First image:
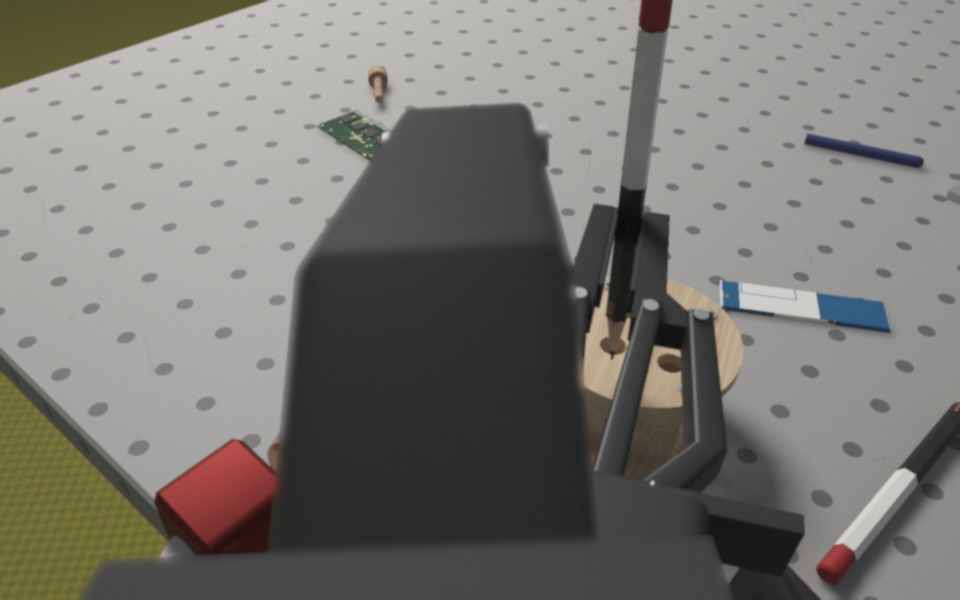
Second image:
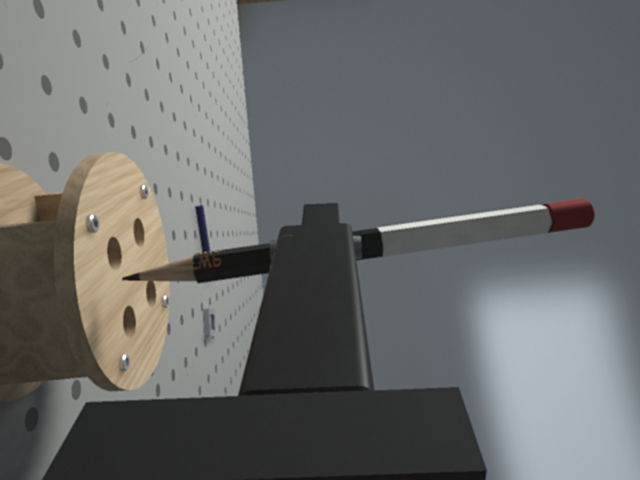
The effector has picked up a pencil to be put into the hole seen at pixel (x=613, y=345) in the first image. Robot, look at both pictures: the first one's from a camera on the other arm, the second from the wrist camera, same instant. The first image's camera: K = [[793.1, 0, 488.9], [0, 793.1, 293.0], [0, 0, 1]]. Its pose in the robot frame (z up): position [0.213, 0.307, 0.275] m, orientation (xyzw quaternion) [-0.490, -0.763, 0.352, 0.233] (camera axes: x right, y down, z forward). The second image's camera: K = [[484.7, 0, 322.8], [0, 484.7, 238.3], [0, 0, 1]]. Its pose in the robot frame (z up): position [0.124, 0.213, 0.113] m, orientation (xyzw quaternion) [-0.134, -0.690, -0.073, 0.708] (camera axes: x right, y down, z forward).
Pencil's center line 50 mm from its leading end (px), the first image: (625, 253)
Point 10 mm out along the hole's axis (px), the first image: (615, 327)
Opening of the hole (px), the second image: (114, 253)
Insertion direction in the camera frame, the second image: [-1.00, 0.09, -0.01]
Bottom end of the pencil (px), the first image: (611, 359)
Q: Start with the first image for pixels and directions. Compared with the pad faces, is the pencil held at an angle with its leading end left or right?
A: Right
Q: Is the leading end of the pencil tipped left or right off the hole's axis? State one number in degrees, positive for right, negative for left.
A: 1
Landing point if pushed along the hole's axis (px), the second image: (97, 281)
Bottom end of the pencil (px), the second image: (122, 279)
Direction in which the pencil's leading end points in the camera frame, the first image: [0.00, 0.81, 0.59]
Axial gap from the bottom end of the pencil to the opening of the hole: 7.3 mm
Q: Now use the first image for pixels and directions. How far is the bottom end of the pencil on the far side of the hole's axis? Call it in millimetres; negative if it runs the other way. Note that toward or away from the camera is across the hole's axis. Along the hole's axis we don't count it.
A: -15.8
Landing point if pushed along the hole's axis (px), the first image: (609, 372)
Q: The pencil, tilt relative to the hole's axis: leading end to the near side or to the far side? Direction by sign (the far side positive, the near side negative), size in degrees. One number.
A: -4
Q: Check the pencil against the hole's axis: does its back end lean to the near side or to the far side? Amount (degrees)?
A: Far side, 4 degrees
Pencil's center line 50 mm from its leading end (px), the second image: (289, 255)
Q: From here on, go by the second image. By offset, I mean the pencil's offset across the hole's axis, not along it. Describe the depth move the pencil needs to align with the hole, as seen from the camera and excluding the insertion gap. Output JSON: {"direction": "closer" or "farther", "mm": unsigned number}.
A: {"direction": "farther", "mm": 13.6}
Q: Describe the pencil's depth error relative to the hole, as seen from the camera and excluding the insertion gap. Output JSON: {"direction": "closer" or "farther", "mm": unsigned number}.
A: {"direction": "closer", "mm": 13.6}
